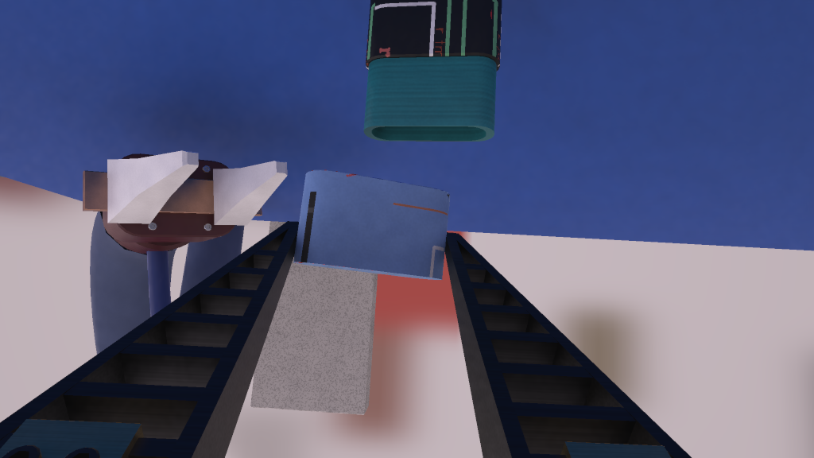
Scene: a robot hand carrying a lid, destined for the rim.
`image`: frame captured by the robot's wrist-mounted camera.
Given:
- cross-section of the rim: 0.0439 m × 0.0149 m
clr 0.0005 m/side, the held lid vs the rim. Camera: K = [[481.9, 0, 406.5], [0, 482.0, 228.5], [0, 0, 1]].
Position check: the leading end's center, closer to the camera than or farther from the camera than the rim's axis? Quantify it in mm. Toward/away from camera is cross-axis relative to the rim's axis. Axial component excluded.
Farther, 4.4 mm

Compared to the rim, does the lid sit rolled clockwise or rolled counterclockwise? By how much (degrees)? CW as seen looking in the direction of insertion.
Clockwise, 25 degrees

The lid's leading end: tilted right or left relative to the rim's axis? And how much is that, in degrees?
Right, 3 degrees

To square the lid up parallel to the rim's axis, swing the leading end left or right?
Left

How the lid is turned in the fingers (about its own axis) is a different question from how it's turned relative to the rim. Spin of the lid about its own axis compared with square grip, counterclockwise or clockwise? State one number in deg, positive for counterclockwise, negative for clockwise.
-12

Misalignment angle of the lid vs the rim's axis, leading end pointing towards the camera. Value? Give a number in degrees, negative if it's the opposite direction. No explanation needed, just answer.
+1

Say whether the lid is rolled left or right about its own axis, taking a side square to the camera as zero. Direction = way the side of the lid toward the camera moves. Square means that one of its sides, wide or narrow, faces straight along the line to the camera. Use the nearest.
Right
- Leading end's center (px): (379, 185)
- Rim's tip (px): (428, 133)
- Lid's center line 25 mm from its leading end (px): (371, 258)
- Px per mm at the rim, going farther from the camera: 1.1
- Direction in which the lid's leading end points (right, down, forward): [0.11, -0.98, 0.14]

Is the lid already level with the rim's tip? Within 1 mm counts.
No
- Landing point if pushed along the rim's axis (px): (383, 135)
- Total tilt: 3 degrees
